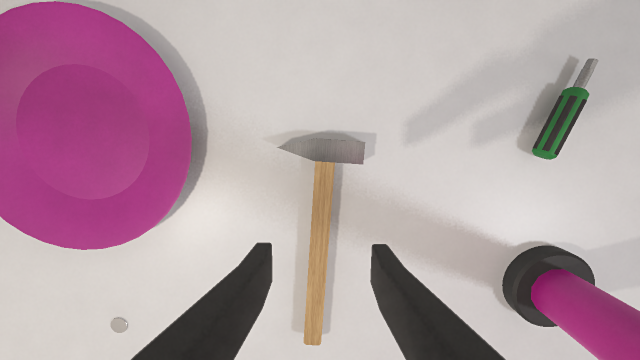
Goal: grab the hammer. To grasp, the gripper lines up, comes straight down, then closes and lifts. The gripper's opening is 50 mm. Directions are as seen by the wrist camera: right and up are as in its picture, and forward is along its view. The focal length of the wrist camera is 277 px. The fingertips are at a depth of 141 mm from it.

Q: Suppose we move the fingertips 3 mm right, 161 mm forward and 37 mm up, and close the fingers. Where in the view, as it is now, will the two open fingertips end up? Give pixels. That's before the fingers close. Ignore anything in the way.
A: [300, 184] and [346, 185]

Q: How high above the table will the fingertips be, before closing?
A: 5 mm

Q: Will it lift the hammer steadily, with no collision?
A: Yes.

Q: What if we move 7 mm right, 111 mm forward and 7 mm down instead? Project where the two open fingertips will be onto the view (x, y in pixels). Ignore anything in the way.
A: [301, 234] and [356, 234]

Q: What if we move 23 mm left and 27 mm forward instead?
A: [241, 249] and [324, 250]

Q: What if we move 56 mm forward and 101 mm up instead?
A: [285, 96] and [356, 97]

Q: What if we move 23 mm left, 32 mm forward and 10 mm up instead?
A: [244, 232] and [324, 233]

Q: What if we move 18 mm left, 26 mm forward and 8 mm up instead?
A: [250, 235] and [333, 237]

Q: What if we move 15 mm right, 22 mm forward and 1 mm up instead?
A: [304, 250] and [390, 251]

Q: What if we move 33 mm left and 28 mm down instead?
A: [207, 317] and [305, 319]
